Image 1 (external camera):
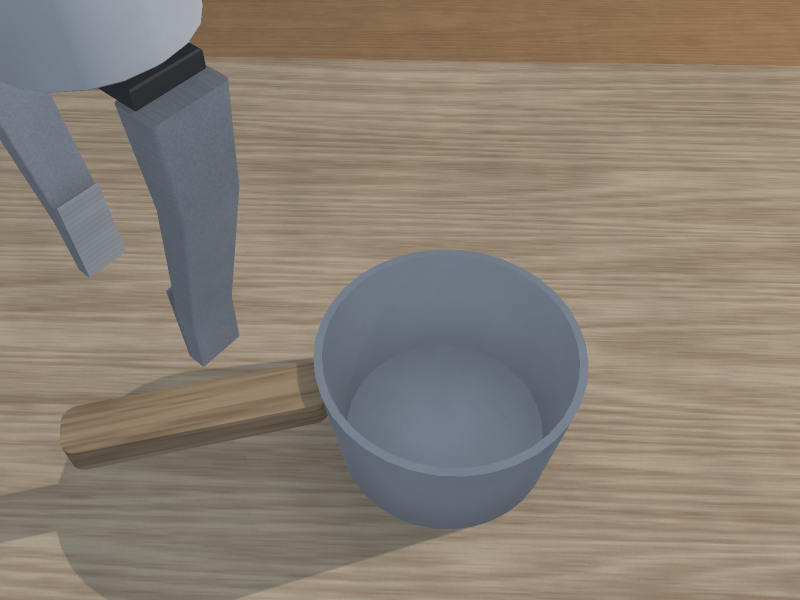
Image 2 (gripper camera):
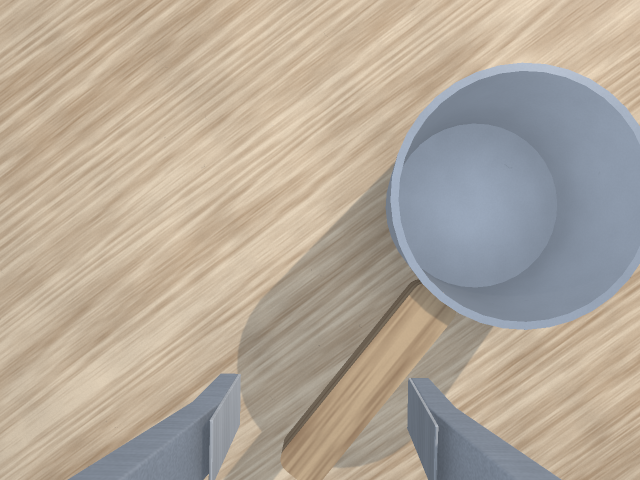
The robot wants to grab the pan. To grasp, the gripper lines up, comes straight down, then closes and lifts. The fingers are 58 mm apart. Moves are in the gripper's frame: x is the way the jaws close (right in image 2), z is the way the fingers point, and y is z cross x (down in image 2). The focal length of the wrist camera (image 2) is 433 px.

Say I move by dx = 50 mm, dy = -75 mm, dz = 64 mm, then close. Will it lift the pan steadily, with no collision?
Yes
